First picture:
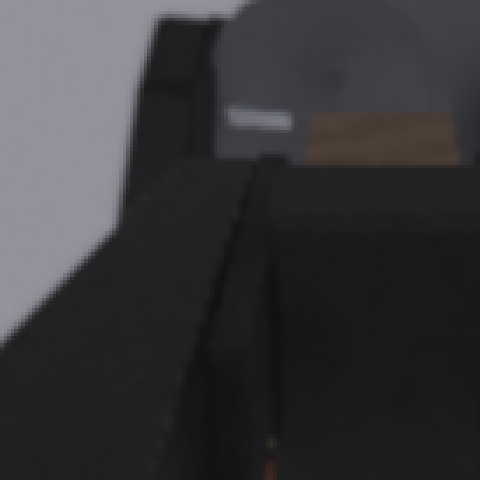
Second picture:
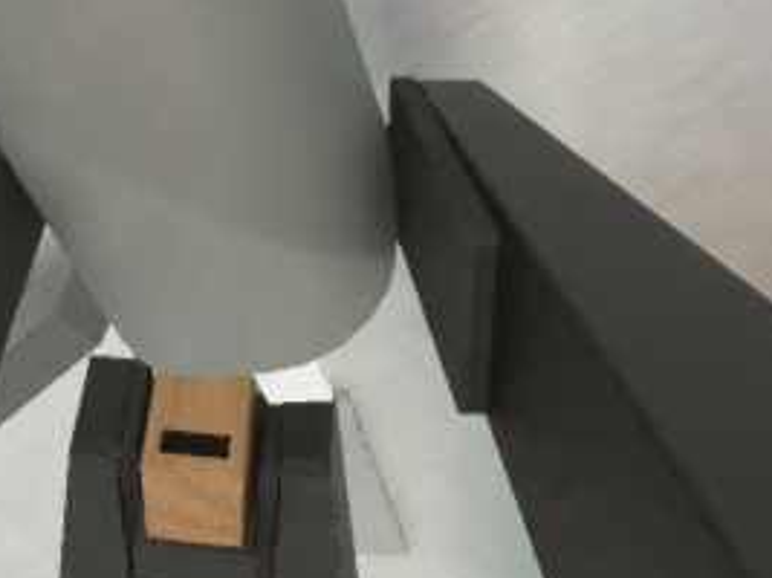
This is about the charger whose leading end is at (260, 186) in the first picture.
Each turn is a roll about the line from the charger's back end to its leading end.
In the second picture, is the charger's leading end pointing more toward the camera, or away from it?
Away
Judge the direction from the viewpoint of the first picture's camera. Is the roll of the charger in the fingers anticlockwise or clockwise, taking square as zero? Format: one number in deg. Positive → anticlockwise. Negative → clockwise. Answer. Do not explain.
8.9
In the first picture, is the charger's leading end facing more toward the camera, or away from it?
Toward
